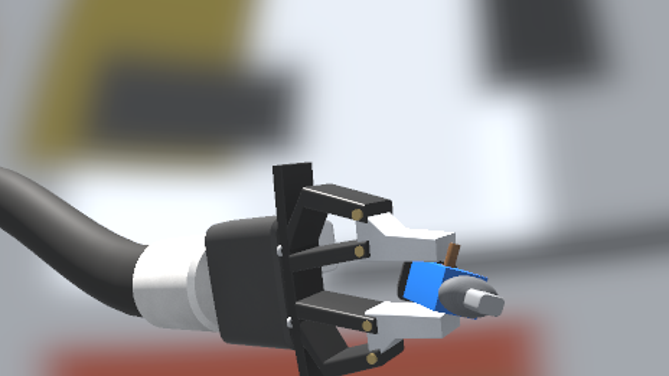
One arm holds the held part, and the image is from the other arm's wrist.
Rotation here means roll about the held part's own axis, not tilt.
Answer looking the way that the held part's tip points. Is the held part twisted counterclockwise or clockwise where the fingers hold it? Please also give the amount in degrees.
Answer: Counterclockwise, 21 degrees
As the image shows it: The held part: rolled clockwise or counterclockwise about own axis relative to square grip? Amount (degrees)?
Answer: Clockwise, 21 degrees
